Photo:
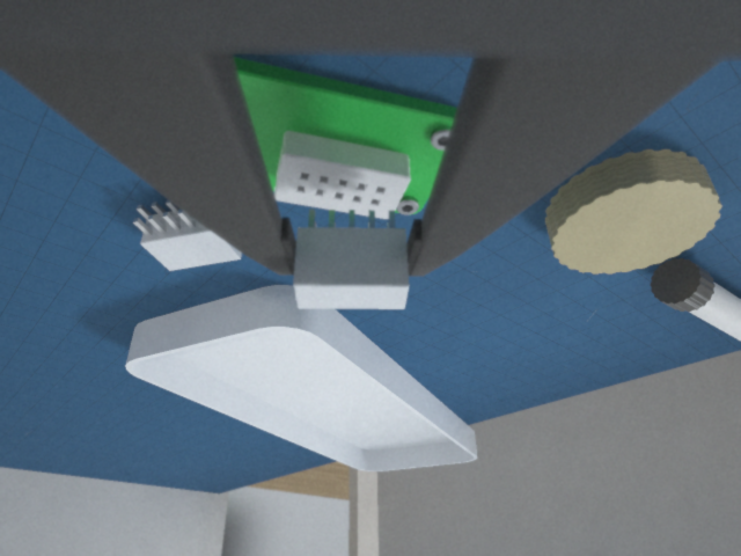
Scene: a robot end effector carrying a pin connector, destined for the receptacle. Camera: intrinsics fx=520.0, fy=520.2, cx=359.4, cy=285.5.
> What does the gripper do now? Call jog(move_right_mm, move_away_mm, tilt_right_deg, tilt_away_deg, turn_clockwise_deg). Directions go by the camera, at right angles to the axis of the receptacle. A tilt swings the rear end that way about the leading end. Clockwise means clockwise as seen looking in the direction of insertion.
jog(-3.0, -1.9, 0, 0, 14)
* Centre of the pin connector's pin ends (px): (351, 217)
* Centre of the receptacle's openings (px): (340, 190)
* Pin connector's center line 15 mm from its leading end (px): (351, 266)
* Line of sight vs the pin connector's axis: 52°
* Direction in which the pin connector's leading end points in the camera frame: [0.00, -0.86, 0.51]
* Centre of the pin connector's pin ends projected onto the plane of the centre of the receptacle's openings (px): (352, 195)
